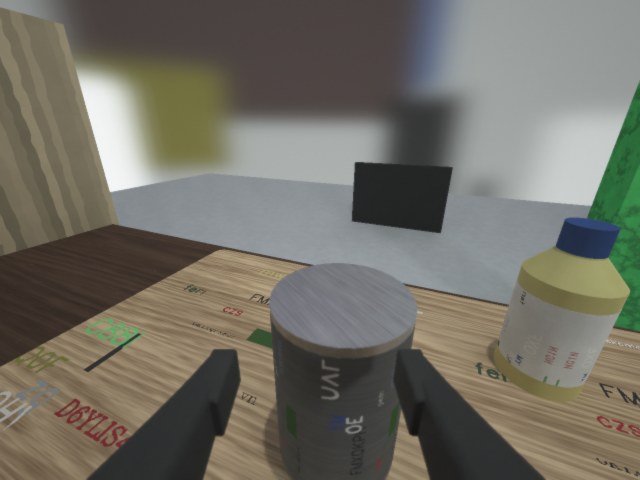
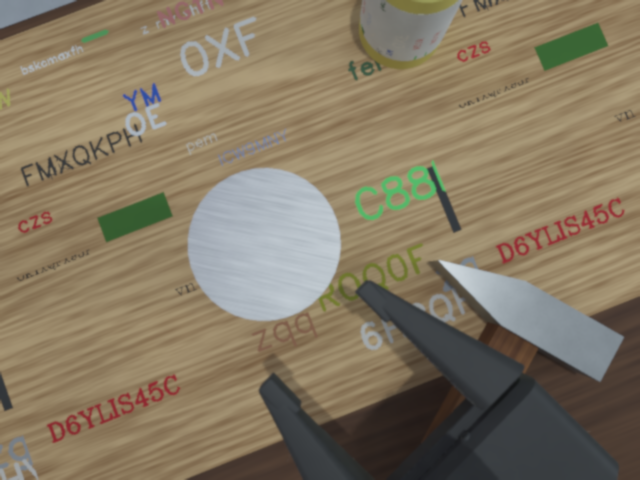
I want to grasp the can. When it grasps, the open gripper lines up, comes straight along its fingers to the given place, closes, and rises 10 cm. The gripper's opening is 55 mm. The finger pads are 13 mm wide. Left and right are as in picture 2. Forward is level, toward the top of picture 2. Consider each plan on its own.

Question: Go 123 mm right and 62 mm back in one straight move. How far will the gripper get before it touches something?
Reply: All the way

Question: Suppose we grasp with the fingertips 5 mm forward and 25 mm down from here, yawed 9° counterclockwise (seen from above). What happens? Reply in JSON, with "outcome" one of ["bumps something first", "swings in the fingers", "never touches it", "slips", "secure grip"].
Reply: {"outcome": "never touches it"}

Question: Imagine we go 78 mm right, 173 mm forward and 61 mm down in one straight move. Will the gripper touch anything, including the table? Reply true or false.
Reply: true
